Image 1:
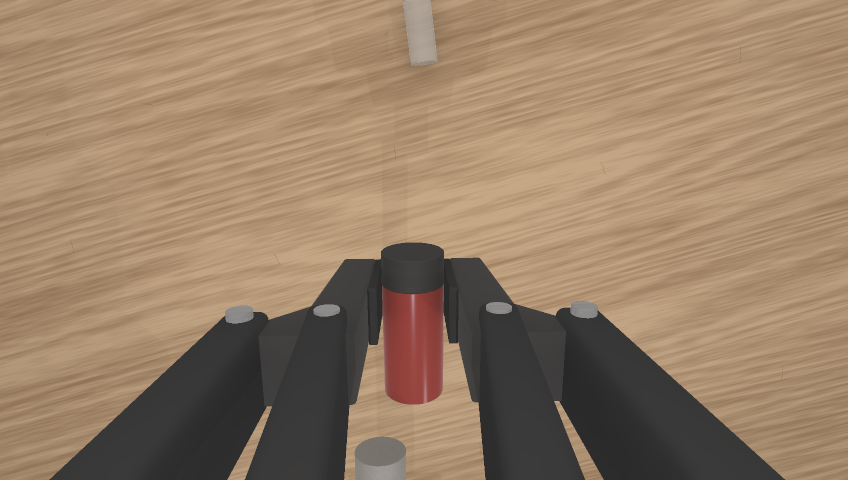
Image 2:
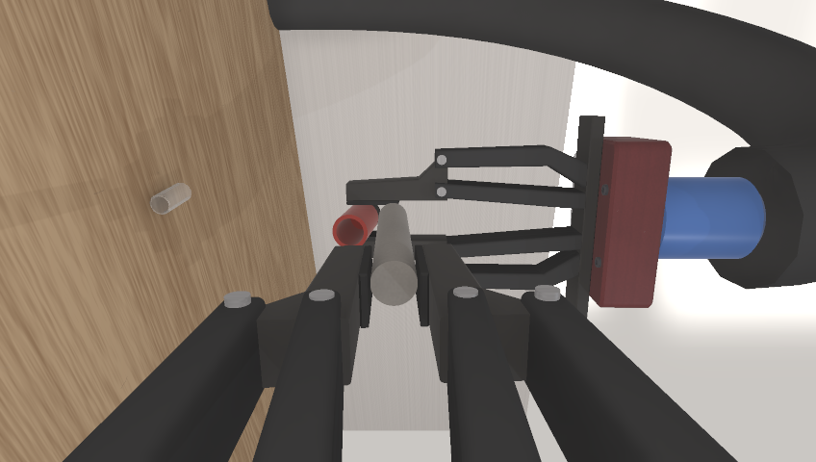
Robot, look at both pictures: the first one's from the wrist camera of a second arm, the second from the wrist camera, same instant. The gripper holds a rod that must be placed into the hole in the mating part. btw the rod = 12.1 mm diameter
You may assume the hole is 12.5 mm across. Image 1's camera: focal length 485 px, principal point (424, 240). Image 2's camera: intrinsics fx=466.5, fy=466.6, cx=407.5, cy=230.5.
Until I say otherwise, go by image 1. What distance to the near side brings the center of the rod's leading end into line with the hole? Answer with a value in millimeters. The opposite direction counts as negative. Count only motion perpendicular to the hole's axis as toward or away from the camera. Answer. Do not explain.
-20
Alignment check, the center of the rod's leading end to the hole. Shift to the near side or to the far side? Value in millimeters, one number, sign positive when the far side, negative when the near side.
20
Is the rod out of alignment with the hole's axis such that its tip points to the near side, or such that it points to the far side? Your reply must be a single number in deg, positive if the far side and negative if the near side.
7
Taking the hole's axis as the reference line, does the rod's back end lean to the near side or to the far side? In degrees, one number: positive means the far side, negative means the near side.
-7
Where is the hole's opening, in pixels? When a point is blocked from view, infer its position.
(413, 387)
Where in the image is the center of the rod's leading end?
(380, 450)
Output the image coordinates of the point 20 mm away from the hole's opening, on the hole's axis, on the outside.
(414, 448)
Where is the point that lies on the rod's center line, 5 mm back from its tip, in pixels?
(380, 470)
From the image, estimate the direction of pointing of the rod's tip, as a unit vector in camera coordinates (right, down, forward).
[0.01, -0.99, -0.15]
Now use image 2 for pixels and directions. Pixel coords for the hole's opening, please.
(349, 232)
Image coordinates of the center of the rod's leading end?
(392, 216)
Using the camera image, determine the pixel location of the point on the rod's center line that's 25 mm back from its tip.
(393, 230)
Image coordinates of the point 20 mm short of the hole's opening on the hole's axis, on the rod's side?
(339, 244)
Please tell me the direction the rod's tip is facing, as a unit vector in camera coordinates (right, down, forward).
[-0.03, -0.23, 0.97]
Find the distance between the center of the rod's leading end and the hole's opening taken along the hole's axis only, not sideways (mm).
4 mm
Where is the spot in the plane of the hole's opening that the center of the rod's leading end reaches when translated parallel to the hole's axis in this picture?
(394, 214)
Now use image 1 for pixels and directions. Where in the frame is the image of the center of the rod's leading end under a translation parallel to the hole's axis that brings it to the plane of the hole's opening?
(380, 436)
